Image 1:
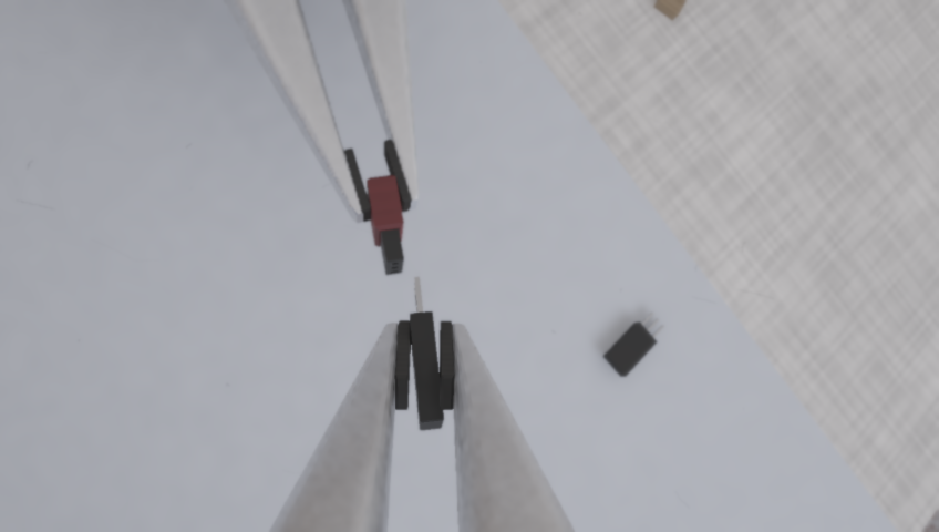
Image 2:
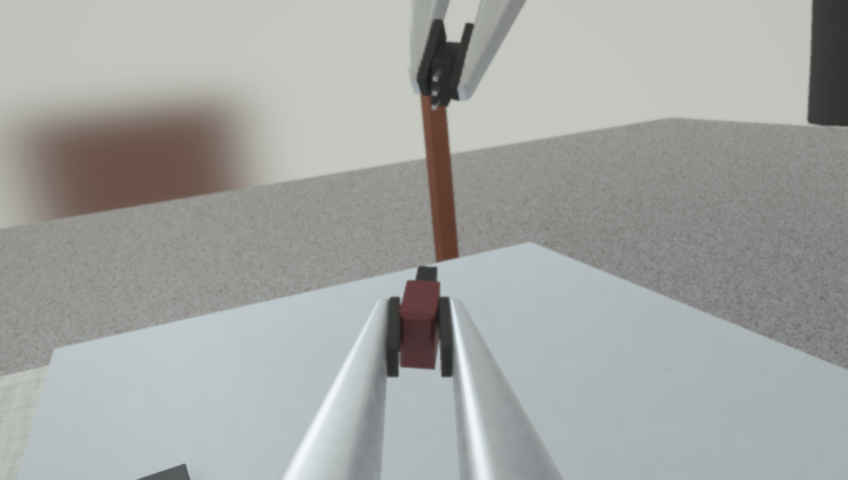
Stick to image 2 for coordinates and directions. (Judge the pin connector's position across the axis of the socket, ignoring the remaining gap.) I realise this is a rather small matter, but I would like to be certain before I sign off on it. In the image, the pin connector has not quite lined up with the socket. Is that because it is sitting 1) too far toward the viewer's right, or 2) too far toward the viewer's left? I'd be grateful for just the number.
2

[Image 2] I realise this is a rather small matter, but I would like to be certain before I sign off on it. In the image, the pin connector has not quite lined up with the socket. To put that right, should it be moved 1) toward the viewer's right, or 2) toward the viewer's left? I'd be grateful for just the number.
1

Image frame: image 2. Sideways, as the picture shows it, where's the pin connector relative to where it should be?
Too far left

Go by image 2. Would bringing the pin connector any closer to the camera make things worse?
Yes

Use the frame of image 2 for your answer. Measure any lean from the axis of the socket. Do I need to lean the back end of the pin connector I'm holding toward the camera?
No.

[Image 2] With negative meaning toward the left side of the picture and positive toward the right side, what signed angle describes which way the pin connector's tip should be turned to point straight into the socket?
+4°

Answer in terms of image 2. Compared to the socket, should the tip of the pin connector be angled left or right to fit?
Right.

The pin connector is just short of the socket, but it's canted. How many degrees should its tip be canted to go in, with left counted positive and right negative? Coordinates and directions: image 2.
-4°
